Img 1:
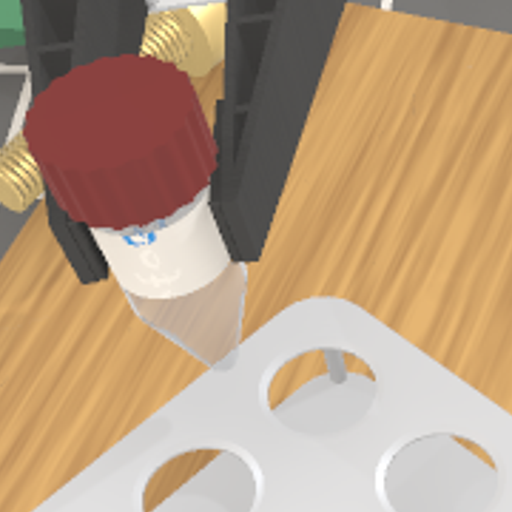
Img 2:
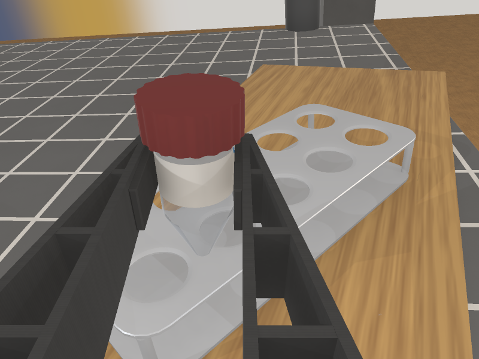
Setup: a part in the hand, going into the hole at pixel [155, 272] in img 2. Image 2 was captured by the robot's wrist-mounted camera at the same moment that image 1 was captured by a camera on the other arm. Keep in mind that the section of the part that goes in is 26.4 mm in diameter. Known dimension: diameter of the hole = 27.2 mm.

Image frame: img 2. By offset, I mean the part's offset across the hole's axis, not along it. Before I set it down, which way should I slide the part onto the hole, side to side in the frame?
Left

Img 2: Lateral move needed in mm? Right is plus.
-20.3 mm

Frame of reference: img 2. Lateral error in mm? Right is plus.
20.3 mm

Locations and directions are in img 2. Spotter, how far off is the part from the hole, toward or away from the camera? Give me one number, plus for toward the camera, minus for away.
+6.5 mm

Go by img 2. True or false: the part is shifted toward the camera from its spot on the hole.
True

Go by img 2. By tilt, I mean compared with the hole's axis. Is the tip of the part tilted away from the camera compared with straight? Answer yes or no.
yes

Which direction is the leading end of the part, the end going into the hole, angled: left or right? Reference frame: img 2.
left

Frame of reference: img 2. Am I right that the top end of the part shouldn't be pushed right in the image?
Yes
